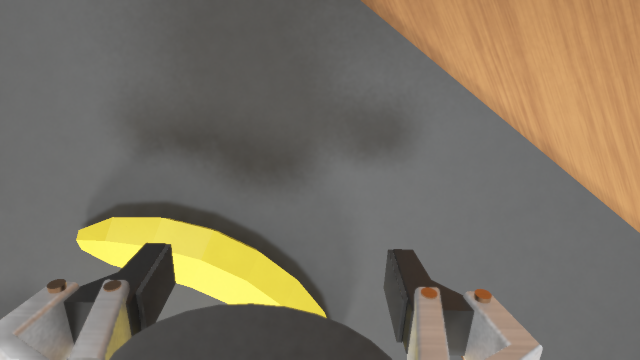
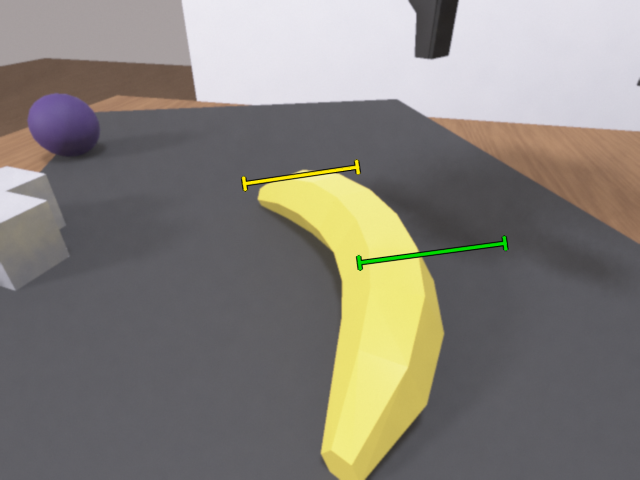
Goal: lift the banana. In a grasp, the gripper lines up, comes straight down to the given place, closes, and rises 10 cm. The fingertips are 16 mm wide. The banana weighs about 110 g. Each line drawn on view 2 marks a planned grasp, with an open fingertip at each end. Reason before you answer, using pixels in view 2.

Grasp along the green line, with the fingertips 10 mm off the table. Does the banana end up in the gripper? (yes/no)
Open fingertips: (359, 262) and (505, 243)
Way in: a finger hits the banana at (360, 218).
Answer: no
